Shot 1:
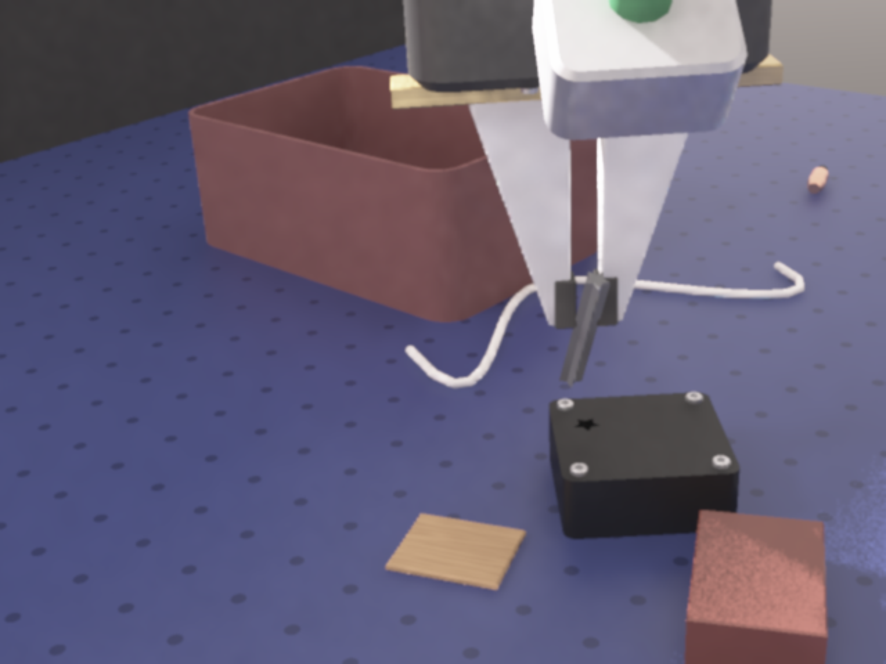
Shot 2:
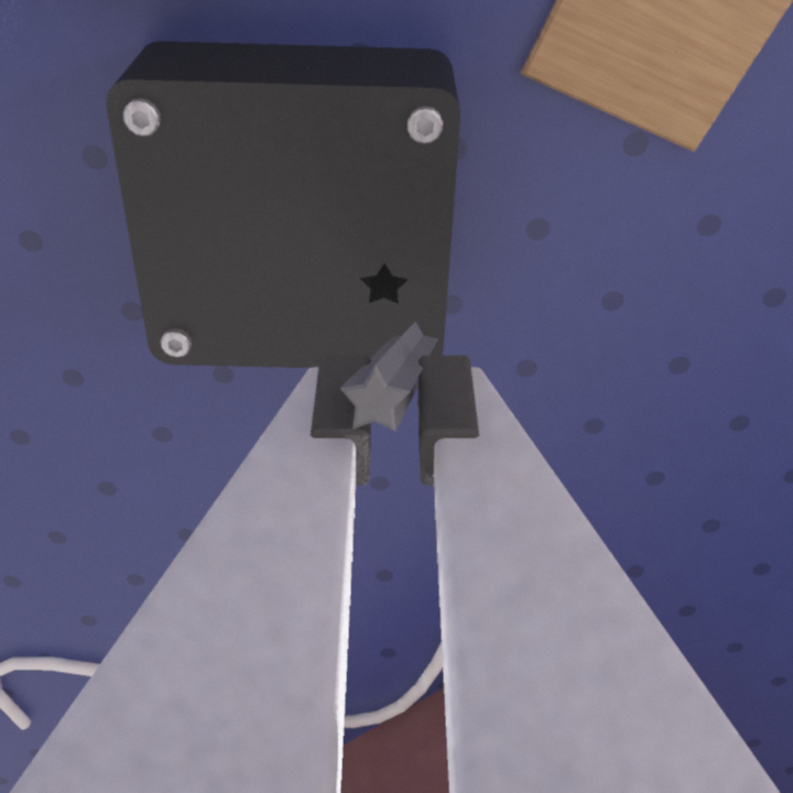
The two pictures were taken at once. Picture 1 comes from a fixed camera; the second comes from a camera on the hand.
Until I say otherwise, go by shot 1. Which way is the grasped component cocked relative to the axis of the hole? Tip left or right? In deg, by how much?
Left, 10°
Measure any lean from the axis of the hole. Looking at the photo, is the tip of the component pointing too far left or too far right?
It's pointing too far left.
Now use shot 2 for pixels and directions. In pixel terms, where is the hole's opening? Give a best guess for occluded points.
(384, 285)
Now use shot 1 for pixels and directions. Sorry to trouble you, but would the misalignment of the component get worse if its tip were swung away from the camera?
Yes
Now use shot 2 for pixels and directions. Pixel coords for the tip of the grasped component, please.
(415, 345)
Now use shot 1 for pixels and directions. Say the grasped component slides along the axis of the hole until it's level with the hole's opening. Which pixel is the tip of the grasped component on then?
(570, 423)
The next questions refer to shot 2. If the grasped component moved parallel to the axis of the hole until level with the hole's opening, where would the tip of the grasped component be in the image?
(413, 293)
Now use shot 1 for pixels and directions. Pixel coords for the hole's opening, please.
(586, 424)
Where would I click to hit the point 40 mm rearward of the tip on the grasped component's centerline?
(591, 300)
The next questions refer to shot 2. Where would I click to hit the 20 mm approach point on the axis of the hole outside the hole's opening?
(382, 348)
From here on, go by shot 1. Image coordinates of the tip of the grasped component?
(569, 378)
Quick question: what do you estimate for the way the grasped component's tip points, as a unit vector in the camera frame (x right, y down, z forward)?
[-0.08, 0.62, 0.78]
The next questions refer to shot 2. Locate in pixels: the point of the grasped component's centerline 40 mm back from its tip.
(385, 386)
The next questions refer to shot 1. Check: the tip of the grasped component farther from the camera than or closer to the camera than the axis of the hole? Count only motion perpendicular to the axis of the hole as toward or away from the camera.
Farther
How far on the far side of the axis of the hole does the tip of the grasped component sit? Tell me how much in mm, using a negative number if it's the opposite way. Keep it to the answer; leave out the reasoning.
0.8
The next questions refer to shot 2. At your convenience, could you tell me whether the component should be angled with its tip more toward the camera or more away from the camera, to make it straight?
Toward
